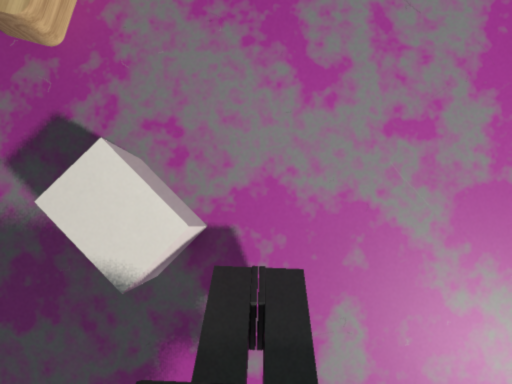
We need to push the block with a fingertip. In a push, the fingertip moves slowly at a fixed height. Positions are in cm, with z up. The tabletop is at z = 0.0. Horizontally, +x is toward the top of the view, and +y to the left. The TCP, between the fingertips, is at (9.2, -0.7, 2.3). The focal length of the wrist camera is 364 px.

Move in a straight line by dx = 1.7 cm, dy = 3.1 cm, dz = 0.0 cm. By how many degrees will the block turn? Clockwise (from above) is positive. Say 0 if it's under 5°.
0

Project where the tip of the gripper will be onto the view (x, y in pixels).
(165, 235)

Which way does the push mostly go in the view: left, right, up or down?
left

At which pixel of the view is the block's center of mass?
(132, 215)

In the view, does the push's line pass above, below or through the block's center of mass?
Through it

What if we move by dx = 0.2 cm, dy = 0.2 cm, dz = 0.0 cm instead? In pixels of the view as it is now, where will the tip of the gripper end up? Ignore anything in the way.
(251, 282)

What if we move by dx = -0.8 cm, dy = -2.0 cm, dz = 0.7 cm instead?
(321, 320)

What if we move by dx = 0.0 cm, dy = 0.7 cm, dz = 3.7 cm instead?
(225, 317)

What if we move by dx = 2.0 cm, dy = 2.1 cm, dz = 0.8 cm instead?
(191, 226)

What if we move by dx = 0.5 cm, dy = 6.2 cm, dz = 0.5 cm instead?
(62, 274)
